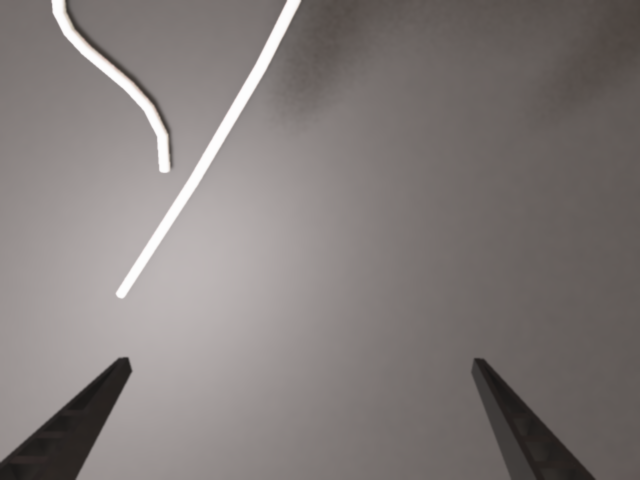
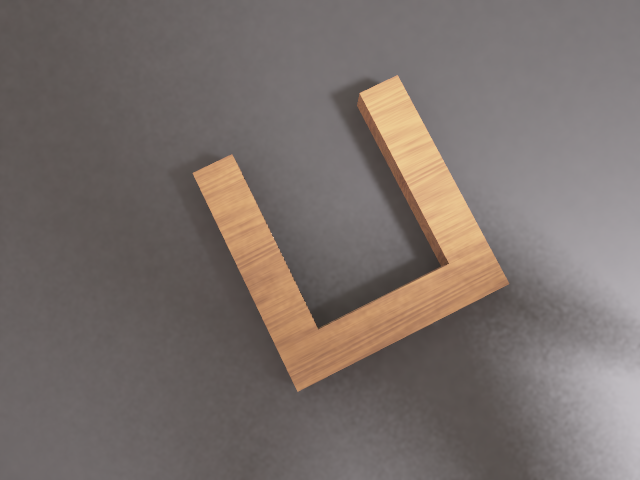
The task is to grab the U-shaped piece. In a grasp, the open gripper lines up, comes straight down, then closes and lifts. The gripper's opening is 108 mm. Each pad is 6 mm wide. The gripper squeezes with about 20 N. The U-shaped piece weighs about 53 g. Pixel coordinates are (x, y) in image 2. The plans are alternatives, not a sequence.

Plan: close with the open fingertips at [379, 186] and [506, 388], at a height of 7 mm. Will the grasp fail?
No.

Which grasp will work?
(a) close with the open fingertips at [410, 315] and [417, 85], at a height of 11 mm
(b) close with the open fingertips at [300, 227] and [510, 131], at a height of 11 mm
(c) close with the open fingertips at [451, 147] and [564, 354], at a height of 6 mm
(b)

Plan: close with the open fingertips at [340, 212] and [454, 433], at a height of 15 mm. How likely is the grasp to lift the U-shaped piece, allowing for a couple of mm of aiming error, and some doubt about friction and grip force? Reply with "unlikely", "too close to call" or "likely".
too close to call

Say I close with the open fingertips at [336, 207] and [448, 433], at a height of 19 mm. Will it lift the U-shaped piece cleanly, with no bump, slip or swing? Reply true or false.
false
